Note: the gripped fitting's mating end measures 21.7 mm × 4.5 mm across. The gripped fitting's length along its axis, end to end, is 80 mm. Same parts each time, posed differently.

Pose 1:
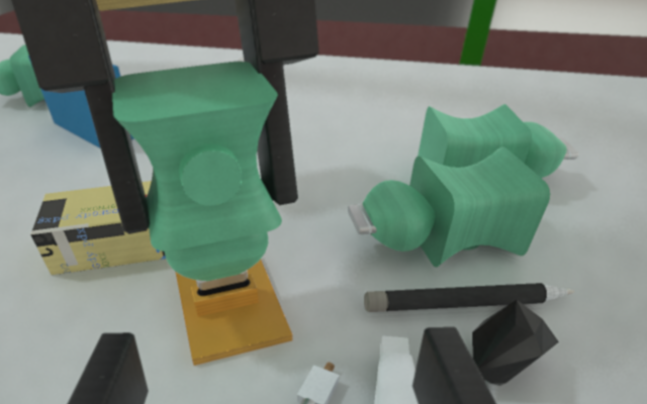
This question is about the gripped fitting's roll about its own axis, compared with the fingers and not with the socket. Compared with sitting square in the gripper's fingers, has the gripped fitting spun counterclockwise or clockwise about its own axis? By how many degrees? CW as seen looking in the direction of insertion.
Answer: 0°
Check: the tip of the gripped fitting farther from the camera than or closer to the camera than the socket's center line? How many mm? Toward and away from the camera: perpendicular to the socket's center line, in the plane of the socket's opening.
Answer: 0.0 mm
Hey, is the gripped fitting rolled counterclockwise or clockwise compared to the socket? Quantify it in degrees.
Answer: 0°
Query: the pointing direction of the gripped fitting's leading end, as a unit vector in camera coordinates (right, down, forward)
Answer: [0.03, 0.73, 0.68]

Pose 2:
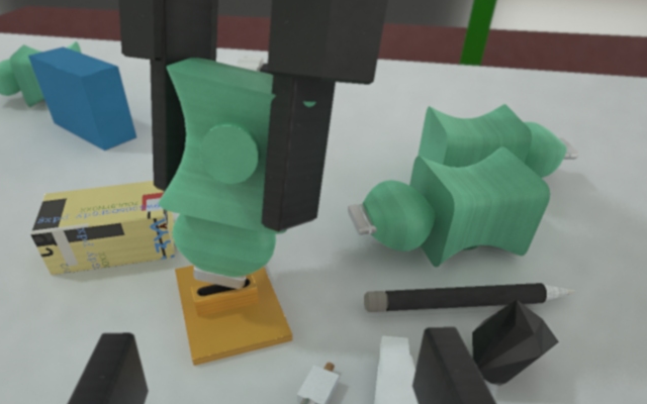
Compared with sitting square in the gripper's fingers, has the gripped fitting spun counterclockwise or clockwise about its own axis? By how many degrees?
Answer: Counterclockwise, 34°
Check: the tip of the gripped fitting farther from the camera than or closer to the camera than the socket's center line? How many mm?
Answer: Closer, 0.8 mm
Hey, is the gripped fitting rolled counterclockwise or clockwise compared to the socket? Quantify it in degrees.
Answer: Clockwise, 23°
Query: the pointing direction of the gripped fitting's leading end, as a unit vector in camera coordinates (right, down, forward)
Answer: [-0.20, 0.83, 0.52]

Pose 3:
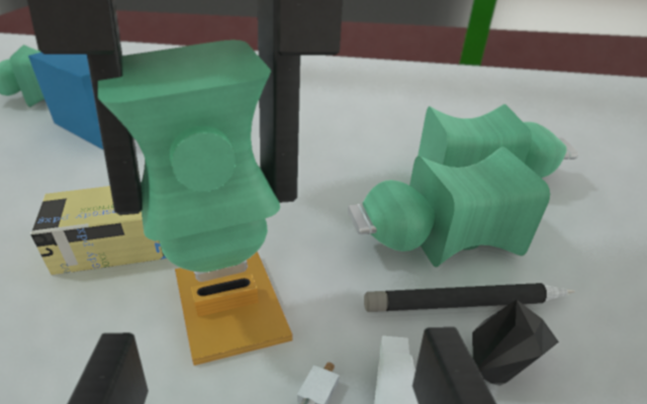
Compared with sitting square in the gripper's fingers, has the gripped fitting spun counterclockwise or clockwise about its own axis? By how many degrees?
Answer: Counterclockwise, 2°
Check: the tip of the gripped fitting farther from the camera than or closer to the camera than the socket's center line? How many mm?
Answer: Closer, 2.2 mm
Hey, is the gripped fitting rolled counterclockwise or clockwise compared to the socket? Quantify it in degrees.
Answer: 0°
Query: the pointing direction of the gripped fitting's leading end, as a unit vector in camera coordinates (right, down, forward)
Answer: [0.06, 0.73, 0.69]
